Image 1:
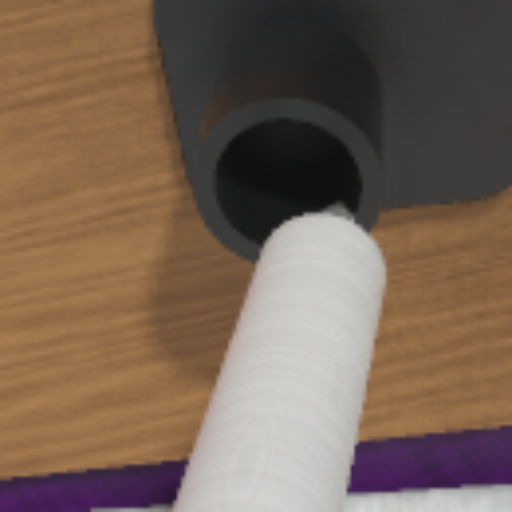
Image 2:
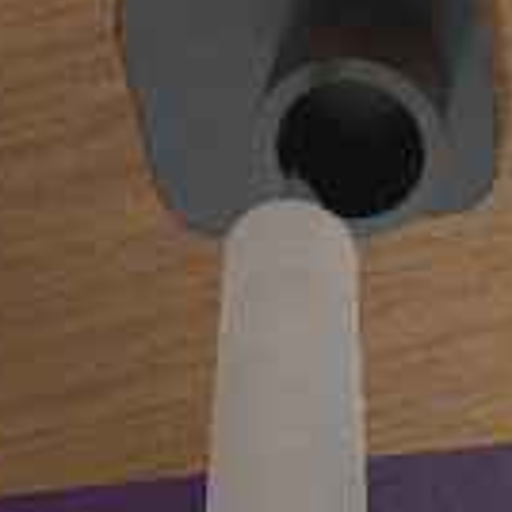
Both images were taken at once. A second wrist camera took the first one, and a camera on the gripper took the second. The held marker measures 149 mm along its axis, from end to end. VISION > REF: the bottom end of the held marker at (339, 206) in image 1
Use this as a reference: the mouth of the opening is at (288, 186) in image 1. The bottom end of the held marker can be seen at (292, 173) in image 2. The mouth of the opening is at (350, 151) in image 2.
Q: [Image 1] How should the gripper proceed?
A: Swing the held marker's back end 5° right and 4° away from the camera, pivoting on its leading end. Move the held marker 8 mm left. Then slide it straight in.
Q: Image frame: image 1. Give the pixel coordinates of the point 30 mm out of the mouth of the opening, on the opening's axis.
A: (278, 286)
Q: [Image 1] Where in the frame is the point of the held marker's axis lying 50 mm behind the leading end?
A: (297, 366)
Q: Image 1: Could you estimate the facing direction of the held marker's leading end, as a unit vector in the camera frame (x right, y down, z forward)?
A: [-0.02, -0.50, 0.86]
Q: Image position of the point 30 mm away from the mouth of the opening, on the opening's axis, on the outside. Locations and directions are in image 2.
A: (336, 241)
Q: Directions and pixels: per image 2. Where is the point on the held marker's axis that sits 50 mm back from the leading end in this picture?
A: (289, 372)
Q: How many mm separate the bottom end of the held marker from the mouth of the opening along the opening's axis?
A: 7 mm
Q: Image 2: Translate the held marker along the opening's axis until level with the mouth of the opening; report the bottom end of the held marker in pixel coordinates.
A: (297, 153)
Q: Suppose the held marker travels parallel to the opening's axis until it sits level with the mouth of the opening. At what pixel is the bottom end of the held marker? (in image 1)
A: (341, 184)
